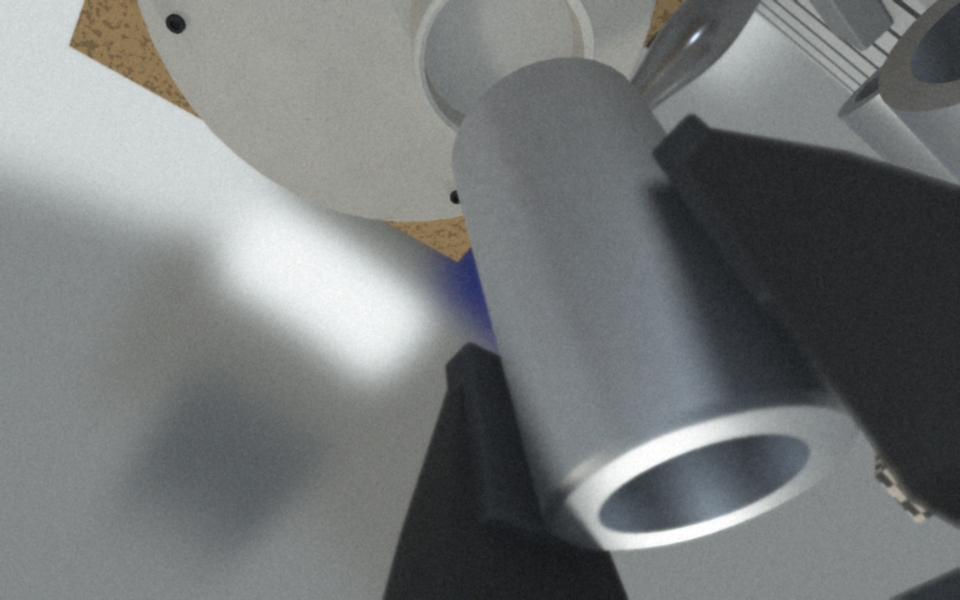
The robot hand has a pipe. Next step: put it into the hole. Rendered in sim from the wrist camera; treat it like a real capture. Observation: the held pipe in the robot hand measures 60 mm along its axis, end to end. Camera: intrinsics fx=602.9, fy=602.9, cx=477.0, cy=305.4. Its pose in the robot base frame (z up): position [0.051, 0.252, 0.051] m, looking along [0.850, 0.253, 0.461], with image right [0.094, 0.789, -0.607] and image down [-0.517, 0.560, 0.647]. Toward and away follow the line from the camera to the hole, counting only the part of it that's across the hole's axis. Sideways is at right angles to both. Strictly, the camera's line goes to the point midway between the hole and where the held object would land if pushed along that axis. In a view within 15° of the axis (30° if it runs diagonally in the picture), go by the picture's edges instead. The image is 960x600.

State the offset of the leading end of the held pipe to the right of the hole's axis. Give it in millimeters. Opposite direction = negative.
+1

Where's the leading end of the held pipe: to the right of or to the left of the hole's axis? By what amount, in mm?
1 mm right

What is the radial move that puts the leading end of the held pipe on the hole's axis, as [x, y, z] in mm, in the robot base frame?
[-0.5, -1.9, 0.2]

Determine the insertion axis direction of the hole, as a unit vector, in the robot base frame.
[0.97, -0.25, 0.00]

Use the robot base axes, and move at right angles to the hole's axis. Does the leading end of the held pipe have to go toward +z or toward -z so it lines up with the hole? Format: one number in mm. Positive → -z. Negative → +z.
0

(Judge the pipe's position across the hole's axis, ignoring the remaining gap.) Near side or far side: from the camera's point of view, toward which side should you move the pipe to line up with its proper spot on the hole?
Near side

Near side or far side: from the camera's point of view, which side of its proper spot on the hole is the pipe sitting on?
Far side

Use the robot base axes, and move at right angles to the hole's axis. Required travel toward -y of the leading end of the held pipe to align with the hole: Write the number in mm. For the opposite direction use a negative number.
+2

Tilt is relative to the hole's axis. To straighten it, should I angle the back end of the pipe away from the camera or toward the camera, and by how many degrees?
Toward the camera, 10 degrees

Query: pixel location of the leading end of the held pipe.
(549, 153)

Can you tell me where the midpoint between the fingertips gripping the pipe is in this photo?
(597, 285)

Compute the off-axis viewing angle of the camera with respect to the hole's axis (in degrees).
20

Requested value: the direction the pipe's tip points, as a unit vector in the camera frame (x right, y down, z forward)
[-0.19, -0.74, 0.64]

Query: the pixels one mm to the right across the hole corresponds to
4.7

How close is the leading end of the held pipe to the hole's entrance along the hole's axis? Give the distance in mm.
41 mm

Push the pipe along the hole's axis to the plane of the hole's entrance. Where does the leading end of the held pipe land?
(512, 69)

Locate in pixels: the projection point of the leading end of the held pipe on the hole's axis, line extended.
(540, 147)
